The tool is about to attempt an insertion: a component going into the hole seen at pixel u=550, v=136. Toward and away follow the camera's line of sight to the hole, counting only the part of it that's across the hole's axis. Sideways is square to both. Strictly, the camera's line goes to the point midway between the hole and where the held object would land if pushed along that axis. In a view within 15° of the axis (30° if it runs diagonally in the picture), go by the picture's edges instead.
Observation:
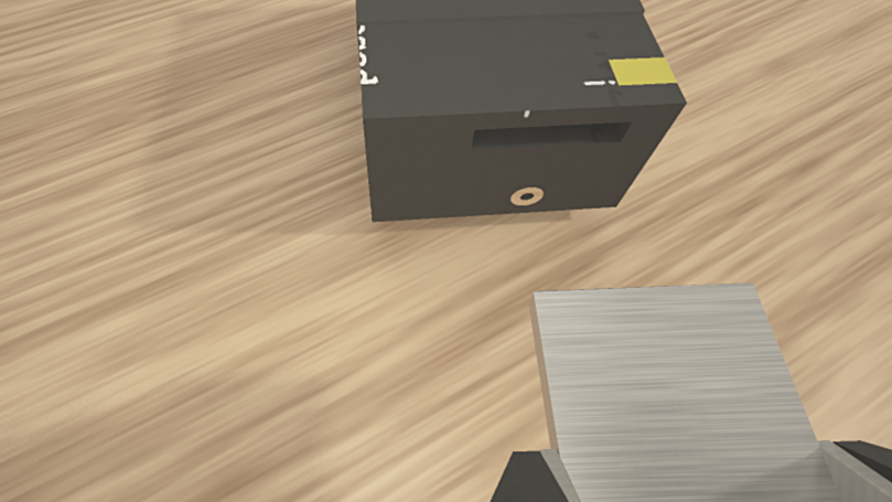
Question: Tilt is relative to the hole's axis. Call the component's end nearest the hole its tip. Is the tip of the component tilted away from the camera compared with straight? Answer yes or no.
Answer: yes
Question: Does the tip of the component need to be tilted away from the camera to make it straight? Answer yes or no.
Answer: no
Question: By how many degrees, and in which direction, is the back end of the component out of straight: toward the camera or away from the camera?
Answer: 1.5°, toward the camera
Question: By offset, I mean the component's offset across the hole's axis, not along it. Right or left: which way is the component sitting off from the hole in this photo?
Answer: right
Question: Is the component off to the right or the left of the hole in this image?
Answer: The right
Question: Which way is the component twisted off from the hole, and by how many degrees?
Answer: Counterclockwise, 3.7°
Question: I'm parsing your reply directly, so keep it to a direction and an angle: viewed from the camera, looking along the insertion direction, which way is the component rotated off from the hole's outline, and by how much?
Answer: counterclockwise 3.7°
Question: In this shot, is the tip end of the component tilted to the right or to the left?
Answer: It's tilted to the right.
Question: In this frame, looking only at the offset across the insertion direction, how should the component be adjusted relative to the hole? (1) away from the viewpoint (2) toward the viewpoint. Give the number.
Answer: 1
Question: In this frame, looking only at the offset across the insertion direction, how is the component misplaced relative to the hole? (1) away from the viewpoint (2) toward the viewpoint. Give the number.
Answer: 2
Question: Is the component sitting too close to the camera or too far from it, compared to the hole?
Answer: Too close
